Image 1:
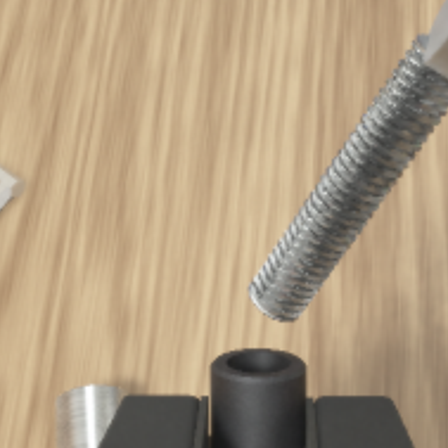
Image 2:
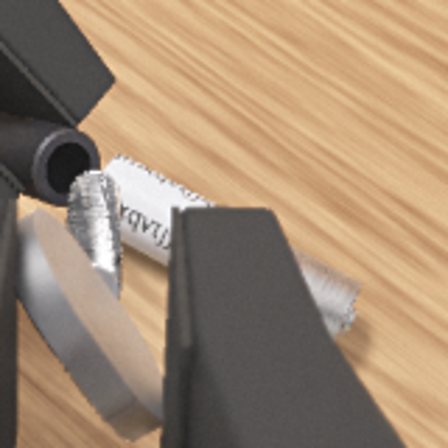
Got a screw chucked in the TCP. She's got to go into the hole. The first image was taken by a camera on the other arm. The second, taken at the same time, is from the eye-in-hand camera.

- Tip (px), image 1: [273, 302]
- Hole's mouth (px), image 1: [258, 362]
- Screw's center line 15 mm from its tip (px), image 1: [354, 185]
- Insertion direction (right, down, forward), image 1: [0.00, 0.96, 0.27]
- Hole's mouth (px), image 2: [68, 168]
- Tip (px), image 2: [95, 194]
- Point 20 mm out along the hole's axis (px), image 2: [169, 199]
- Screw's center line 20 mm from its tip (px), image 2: [91, 256]
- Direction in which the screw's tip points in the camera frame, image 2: [0.07, -0.20, 0.98]
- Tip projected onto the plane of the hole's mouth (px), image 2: [69, 185]
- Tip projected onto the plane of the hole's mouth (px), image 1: [272, 357]
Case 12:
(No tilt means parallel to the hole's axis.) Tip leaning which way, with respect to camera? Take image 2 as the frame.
Away from the camera.
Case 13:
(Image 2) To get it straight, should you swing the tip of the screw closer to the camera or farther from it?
closer
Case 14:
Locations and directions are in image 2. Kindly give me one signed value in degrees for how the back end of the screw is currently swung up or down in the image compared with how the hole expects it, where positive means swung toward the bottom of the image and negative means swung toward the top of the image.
+17°
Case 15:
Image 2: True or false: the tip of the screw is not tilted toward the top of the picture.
False
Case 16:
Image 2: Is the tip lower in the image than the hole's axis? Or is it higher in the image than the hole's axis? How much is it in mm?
1.9 mm lower
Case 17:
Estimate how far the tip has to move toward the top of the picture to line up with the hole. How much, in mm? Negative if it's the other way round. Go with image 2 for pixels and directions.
1.9
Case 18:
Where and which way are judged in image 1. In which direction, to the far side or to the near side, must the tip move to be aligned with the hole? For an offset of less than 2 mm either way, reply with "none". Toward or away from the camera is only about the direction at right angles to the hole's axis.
none
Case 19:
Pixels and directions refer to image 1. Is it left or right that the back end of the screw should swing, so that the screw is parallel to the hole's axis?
Left
